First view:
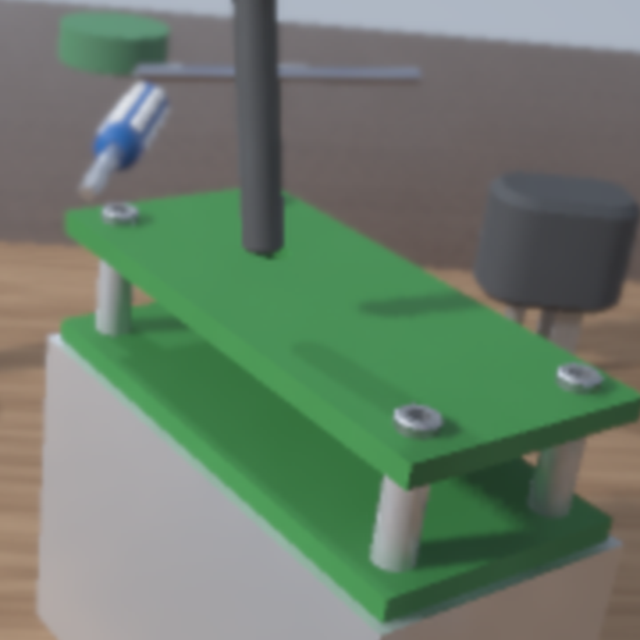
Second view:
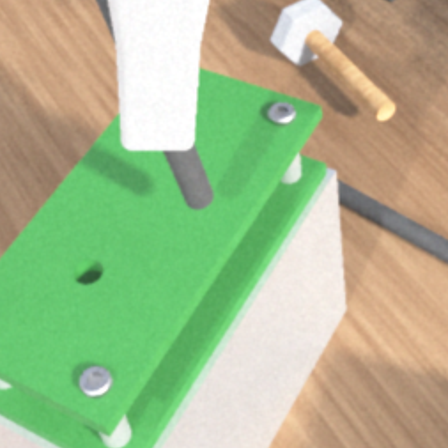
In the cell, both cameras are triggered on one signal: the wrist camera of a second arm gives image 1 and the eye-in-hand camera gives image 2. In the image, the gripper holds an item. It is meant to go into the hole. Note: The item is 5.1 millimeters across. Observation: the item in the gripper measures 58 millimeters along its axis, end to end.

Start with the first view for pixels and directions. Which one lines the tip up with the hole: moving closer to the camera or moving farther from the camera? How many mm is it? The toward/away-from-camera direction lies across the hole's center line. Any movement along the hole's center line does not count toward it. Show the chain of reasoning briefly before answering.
The first view: tip at (263, 250), hole at (271, 251)
The second view: tip at (199, 198), hole at (88, 271)
Let g be the gap along the axis, d the offset away from the first view's camera, and s the offset to the right in the first view
s ≈ -1.0 mm
In the first view it looks 0.1 mm out along the axis: 0.93 g + 0.37 d = 0.1
In the second view it looks 21.8 mm across the axis (right is positive): -1.0 d - 0.04 s = 21.8
Solving: g = 8.8 mm, d = -21.8 mm
Final answer: farther, 21.8 mm
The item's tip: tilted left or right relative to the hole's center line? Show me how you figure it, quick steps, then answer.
Tip at (263, 250)
20 mm back along its center line: (257, 77)
If it were straight, that would be at (283, 82)
The difference has a component of 26.3 px left
At about 8.96 px/mm, that's 26.3 / 8.96 = 2.9 mm
Its back end leans asin(2.9 / 20) = 8° that way, so its tip points right
Final answer: right
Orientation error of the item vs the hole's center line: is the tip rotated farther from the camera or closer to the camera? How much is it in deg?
closer, 8°
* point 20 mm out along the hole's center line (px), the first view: (288, 107)
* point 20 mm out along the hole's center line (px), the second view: (62, 198)
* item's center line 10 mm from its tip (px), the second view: (187, 168)
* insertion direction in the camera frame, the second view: [0.16, 0.70, 0.70]
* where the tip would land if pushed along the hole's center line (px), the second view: (206, 229)
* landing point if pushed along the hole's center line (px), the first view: (256, 317)
